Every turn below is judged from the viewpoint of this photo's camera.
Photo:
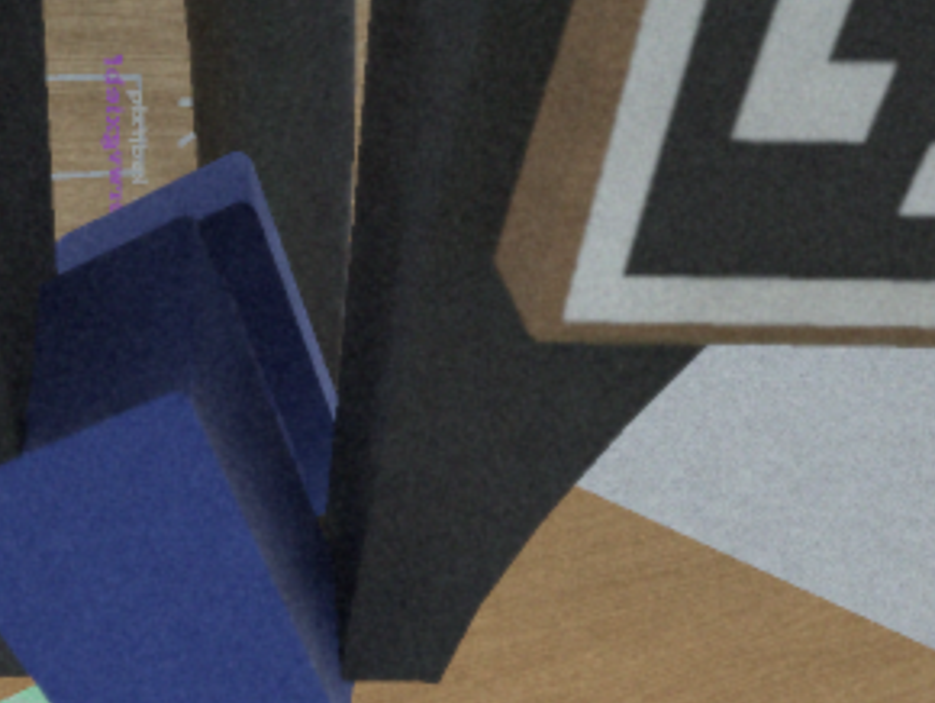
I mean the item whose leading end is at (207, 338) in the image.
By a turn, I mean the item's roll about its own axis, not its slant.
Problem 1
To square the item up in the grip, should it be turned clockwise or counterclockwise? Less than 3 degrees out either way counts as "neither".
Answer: Clockwise

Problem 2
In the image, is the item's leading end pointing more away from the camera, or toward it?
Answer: Away
